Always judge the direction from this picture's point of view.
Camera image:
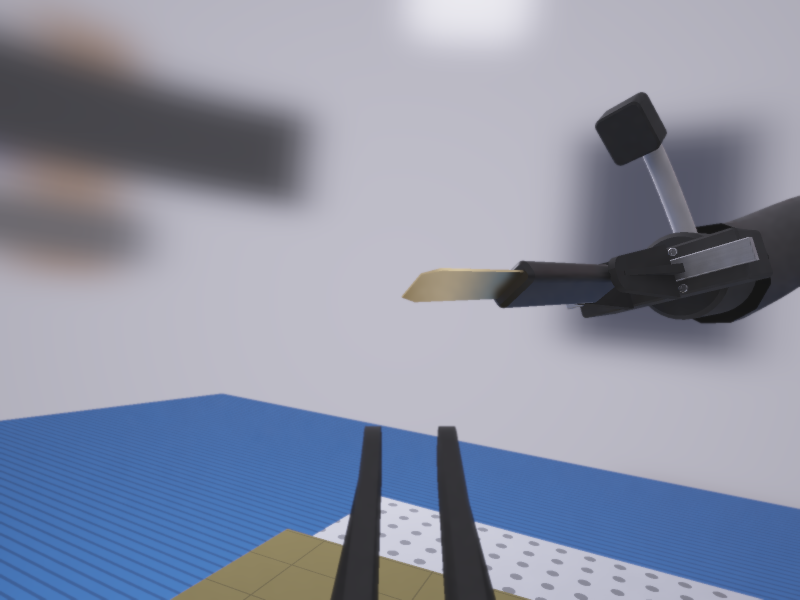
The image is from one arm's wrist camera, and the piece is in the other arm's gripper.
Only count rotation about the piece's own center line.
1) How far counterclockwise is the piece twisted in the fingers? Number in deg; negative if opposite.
+24.2
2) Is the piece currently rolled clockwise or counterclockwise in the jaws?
counterclockwise
